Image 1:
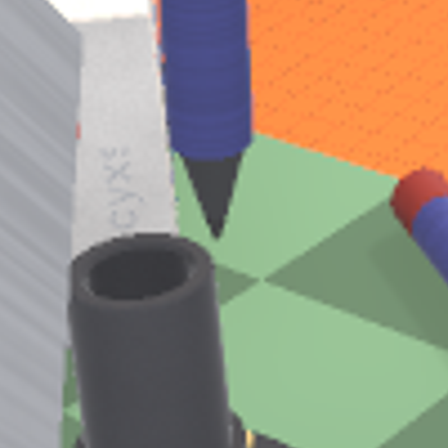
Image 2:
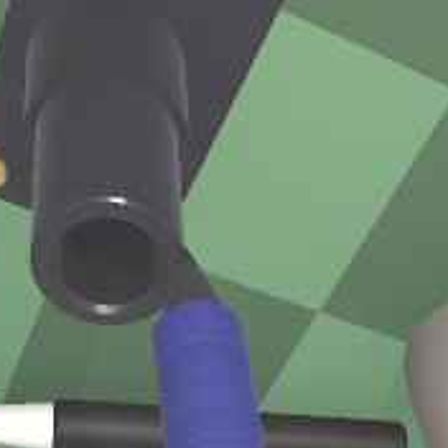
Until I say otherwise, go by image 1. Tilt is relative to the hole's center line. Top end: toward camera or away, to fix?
away
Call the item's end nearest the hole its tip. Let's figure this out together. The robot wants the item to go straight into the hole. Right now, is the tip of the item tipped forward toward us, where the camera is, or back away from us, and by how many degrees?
Back away from us, 4 degrees.
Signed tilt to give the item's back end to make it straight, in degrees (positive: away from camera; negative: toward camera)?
+4°
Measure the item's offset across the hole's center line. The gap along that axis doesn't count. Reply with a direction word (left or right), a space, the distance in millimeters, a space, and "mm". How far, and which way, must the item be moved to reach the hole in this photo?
left 12 mm
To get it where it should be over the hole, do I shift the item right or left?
left
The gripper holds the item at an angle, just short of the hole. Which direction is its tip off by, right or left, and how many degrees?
Left, 2 degrees
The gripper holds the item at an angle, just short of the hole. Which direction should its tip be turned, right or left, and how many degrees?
Right, 2 degrees
